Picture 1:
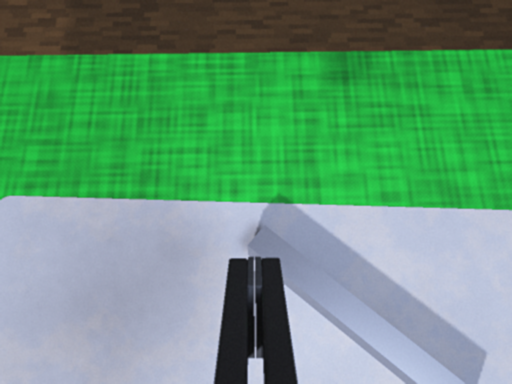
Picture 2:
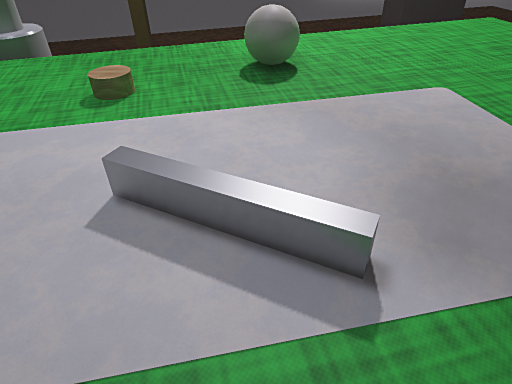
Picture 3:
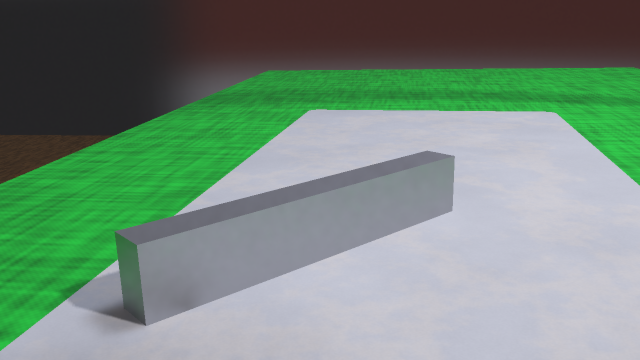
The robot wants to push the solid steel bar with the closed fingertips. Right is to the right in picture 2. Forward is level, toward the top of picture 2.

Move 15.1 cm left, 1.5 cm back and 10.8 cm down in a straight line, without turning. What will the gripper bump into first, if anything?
Nothing
